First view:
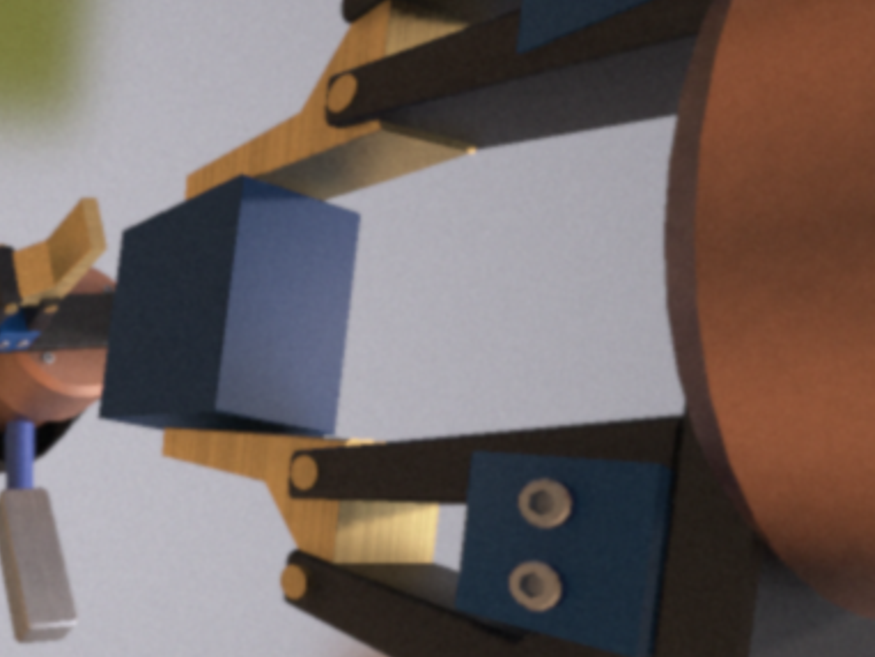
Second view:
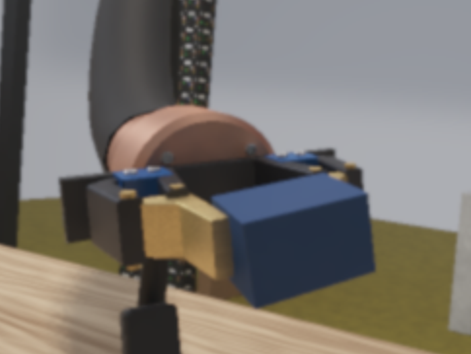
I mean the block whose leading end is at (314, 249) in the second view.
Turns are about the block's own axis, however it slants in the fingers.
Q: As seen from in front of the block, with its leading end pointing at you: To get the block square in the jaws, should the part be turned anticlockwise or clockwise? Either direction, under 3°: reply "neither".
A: Clockwise
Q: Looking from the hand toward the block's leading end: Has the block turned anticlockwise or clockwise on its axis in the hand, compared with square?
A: Clockwise
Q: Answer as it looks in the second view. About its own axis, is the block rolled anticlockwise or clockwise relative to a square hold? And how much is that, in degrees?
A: Anticlockwise, 5°
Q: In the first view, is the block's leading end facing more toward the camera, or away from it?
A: Away
